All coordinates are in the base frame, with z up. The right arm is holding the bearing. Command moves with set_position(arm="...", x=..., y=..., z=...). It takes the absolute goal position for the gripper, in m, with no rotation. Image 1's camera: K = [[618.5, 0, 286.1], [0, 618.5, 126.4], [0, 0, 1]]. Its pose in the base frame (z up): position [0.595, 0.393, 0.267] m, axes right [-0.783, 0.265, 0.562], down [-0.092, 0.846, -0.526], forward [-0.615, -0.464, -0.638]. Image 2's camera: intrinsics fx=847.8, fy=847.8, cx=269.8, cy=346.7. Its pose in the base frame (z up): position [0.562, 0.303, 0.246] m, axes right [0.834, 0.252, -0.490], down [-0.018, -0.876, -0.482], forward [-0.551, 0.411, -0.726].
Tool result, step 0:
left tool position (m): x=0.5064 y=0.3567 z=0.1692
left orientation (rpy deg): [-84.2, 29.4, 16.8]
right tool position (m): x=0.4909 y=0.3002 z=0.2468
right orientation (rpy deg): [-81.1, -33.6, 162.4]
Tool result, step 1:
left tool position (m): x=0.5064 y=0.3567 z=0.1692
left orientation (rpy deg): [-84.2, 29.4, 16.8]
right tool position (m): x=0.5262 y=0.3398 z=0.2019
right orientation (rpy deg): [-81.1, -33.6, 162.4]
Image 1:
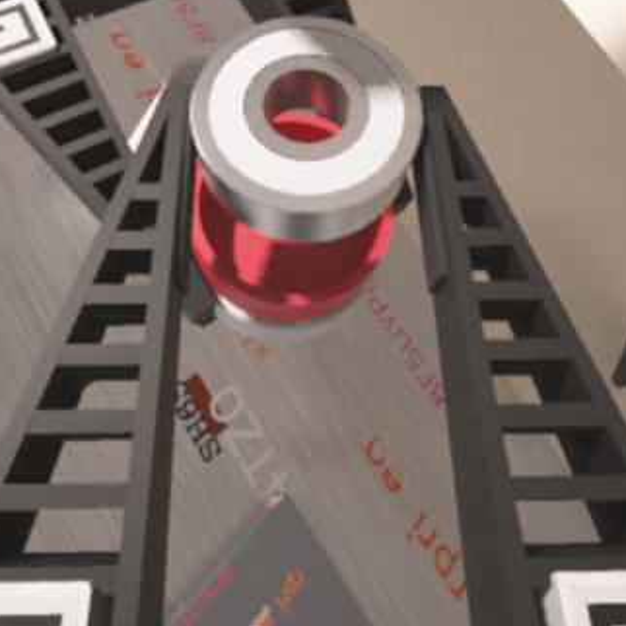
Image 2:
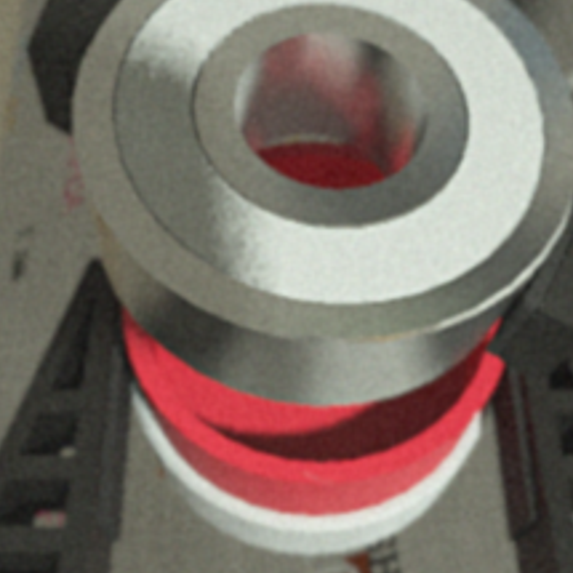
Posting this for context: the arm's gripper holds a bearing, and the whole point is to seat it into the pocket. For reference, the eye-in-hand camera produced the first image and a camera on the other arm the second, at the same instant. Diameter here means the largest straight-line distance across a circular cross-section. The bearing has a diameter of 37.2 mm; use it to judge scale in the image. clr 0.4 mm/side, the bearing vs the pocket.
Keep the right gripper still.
set_position(arm="right", x=0.5262, y=0.3398, z=0.2019)
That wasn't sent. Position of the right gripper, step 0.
x=0.4909 y=0.3002 z=0.2468
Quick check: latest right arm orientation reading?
[-81.1, -33.6, 162.4]
